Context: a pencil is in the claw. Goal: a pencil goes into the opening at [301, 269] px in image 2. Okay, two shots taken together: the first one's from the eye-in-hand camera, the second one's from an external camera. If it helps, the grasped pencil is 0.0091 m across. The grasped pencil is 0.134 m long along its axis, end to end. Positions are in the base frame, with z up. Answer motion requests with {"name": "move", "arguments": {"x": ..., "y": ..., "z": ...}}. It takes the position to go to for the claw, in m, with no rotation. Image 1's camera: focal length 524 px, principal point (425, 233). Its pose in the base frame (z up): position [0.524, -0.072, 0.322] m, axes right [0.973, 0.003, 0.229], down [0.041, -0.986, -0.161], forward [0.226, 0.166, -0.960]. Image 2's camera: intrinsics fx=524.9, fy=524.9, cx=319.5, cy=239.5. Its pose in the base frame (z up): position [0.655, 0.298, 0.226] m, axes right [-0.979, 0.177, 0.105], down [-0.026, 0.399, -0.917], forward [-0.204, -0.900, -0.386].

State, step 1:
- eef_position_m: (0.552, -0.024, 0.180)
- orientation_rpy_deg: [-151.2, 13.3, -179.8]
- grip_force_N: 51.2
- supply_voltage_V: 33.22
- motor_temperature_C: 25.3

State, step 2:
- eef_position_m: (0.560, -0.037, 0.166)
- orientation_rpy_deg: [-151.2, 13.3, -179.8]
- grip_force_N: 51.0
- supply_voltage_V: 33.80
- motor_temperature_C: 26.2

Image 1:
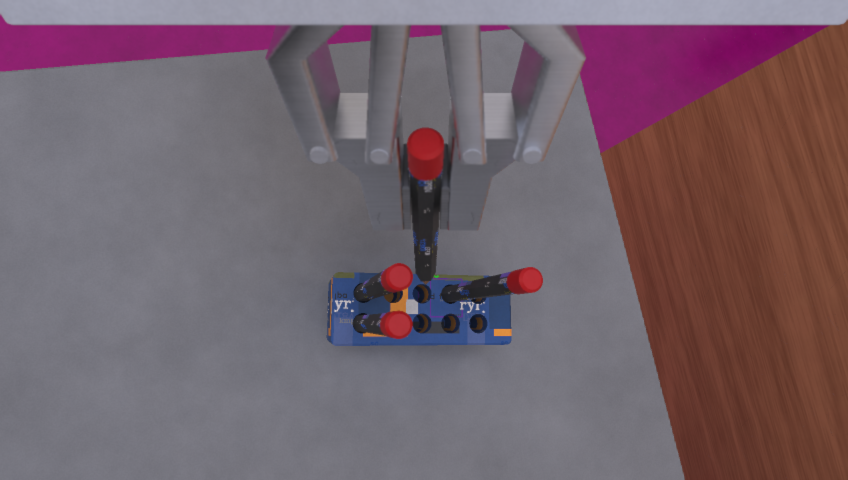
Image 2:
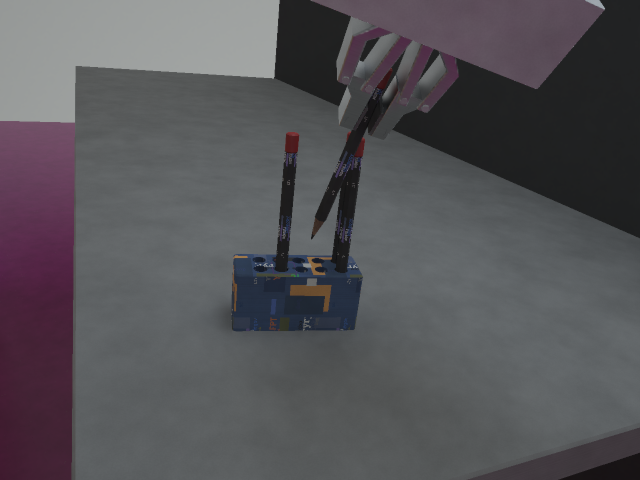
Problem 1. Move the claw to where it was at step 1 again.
{"name": "move", "arguments": {"x": 0.552, "y": -0.024, "z": 0.180}}
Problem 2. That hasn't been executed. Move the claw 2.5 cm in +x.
{"name": "move", "arguments": {"x": 0.585, "y": -0.037, "z": 0.166}}
